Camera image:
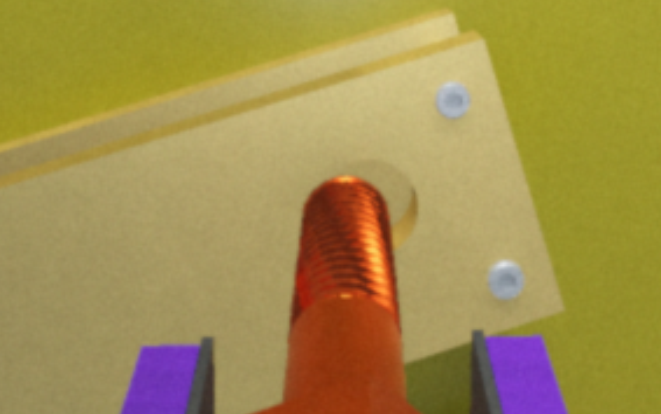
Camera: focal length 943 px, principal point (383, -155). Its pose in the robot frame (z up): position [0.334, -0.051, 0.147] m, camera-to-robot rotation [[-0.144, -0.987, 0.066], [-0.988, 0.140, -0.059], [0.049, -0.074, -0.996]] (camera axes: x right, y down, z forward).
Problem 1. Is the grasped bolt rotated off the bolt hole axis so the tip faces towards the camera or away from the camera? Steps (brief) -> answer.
If it were straight, the grasped bolt would be seen about 17° from end-on
It's seen about 25° from end-on
Its rear end leans 25 - 17 = 8° away from the camera, so its tip points towards the camera
Final answer: towards
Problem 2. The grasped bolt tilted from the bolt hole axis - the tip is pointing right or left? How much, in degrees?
1° right
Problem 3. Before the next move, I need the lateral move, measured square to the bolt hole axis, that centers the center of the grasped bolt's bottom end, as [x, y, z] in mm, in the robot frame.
[-0.2, -2.8, 0.0]
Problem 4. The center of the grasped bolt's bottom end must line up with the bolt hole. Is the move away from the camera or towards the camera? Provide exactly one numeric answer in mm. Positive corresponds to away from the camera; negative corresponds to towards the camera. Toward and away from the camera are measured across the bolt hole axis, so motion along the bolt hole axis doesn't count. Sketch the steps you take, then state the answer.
Tip at (346, 217), bolt hole at (370, 208)
Gap along the axis ≈ 2.5 mm
Pushed straight in, it lands at (345, 210)
Its miss has a component of 0.0 px away from the camera
Scale that way ≈ 9.05 px/mm
Offset = 0.0 / 9.05 = 0.0 mm
Final answer: 0.0
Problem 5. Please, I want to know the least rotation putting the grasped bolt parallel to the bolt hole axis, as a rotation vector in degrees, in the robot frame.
[2, 8, 0]
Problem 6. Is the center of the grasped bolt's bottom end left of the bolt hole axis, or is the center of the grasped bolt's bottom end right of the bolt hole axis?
left
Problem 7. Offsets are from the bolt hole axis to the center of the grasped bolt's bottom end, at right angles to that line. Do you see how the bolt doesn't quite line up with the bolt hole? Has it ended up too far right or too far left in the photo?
It's ended up too far left.
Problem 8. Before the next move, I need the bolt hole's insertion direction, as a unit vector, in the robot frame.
[0.00, 0.00, -1.00]
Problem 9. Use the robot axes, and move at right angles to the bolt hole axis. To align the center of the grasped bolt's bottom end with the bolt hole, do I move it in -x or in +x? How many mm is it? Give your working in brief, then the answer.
Move right ≈ 2.8 mm, along [-0.07, -1.00, 0.00]
Move away from the camera ≈ 0.0 mm, along [-1.00, 0.07, 0.00]
x: 2.8 × -0.07 + 0.0 × -1.0 = -0.2 mm
Final answer: 0.2 mm -x
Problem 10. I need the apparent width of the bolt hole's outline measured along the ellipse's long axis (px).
98
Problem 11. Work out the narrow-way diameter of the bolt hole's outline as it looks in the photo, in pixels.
95
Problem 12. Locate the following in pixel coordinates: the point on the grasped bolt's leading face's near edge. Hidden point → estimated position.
(342, 175)
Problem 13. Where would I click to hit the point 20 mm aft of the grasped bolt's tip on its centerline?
(345, 319)
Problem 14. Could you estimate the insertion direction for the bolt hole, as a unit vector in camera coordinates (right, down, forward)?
[-0.05, 0.07, 1.00]
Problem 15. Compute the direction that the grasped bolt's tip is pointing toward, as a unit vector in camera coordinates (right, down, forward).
[-0.04, -0.06, 1.00]
